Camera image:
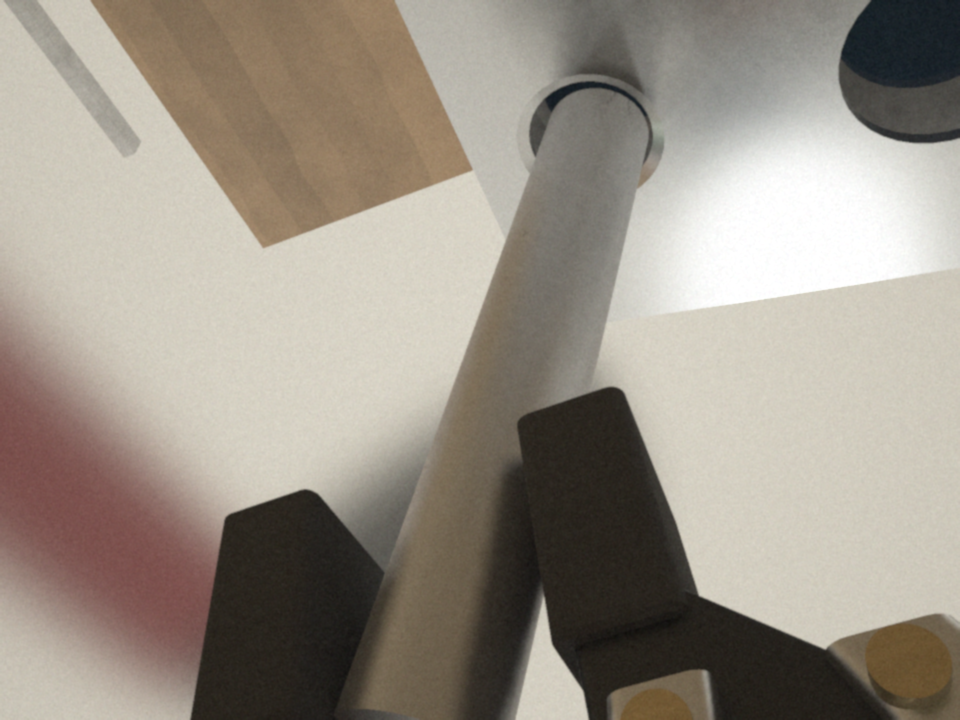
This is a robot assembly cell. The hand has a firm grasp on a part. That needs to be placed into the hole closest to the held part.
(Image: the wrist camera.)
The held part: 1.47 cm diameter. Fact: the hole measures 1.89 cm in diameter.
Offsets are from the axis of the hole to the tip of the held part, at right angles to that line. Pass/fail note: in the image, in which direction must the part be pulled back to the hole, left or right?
Left
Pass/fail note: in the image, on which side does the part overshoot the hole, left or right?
Right
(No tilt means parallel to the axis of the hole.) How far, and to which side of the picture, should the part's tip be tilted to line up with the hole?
4° to the left
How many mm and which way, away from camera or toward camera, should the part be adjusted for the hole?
3.6 mm away from the camera.
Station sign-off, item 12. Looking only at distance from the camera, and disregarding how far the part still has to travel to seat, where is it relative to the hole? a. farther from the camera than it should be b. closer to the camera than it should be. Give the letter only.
b
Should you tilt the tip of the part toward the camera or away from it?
away
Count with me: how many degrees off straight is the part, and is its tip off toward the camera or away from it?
2 degrees, toward the camera.
